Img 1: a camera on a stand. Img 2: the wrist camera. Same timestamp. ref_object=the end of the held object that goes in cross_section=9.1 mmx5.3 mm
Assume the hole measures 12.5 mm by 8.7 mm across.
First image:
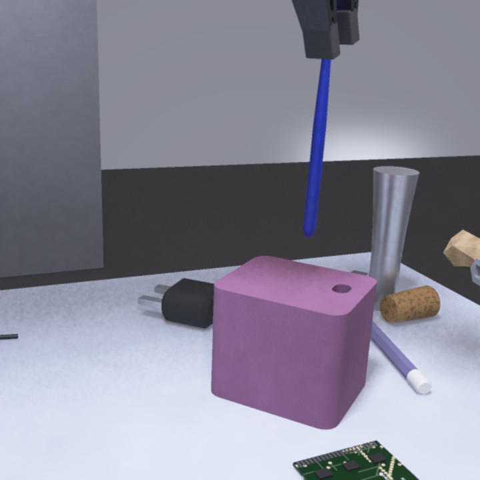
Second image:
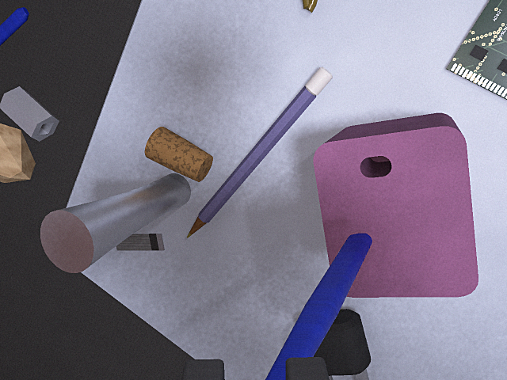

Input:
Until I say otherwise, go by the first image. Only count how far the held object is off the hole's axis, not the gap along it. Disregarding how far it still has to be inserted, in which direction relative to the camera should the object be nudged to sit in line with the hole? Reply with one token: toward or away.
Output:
toward
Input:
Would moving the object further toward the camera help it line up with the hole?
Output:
Yes
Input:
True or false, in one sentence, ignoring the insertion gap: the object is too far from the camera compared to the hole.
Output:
True, it is too far from the camera.
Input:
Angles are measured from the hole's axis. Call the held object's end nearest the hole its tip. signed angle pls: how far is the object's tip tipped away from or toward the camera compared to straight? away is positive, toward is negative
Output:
-4°
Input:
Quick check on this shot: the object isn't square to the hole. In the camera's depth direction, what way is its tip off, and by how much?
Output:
Toward the camera, 4°
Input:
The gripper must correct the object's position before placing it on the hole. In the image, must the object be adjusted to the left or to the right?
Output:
To the right
